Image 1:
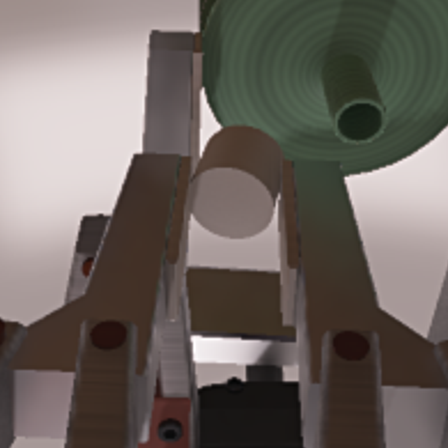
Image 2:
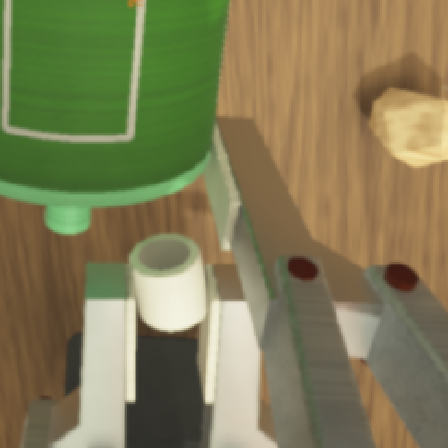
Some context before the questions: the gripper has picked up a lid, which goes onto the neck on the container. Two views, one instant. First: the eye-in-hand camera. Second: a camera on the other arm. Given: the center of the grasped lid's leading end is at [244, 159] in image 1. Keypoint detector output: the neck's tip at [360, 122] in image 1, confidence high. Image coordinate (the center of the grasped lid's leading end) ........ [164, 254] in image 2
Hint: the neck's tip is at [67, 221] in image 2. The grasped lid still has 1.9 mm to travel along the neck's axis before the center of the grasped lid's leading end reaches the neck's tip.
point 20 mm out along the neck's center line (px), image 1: [382, 189]
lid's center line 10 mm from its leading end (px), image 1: [233, 192]
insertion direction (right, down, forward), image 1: [-0.04, -0.50, 0.87]
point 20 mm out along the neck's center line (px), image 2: [63, 295]
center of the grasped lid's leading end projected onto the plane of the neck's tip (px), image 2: [165, 246]
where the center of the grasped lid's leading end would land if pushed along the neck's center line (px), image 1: [243, 152]
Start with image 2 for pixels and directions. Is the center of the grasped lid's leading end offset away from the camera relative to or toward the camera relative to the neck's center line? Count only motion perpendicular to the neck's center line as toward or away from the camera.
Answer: toward
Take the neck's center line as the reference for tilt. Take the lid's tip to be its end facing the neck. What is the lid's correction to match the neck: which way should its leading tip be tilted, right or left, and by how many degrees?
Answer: Right, 14 degrees
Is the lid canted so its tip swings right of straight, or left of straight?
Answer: Left
